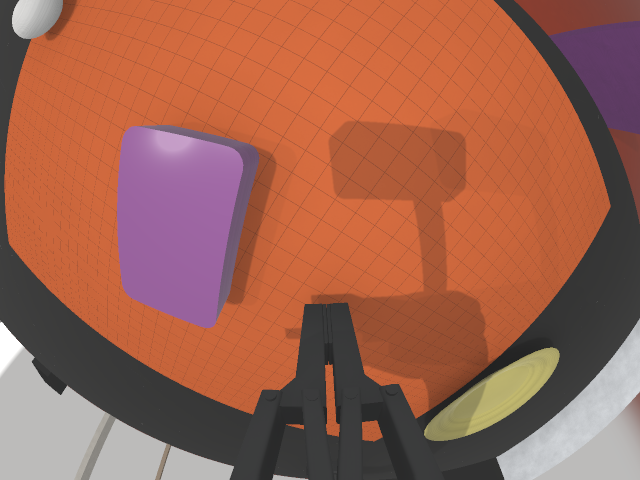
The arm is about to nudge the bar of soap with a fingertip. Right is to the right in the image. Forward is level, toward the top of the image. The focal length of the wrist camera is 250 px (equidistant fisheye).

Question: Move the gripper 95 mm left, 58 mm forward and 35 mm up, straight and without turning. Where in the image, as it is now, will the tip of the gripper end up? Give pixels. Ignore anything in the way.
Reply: (101, 247)

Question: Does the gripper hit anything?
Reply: Yes.
